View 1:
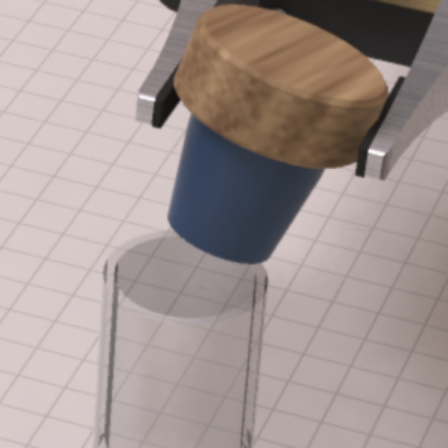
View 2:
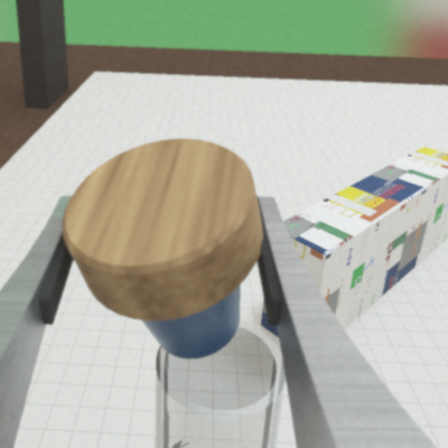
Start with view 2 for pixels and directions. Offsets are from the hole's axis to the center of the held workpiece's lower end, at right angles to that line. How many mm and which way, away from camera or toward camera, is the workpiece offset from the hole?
0.7 mm away from the camera.
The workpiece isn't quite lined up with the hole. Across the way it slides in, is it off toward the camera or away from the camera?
away
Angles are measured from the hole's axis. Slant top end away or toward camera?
away
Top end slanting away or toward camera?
toward
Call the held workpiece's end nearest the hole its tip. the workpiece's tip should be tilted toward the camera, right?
yes
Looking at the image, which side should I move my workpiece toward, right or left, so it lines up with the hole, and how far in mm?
Right, 6.3 mm
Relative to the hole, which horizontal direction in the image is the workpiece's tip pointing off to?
Right
